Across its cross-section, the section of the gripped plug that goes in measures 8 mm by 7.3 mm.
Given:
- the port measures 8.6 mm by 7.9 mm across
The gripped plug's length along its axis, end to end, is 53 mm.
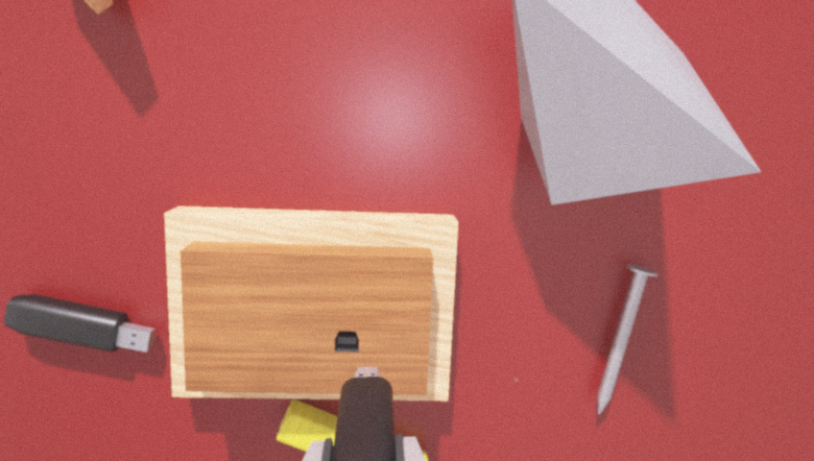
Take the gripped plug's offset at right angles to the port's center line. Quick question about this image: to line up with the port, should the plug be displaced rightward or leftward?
It should be displaced leftward.

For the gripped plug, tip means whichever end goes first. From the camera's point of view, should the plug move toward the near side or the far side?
Toward the far side.

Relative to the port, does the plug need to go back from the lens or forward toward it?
Back from the lens, 1.1 mm.
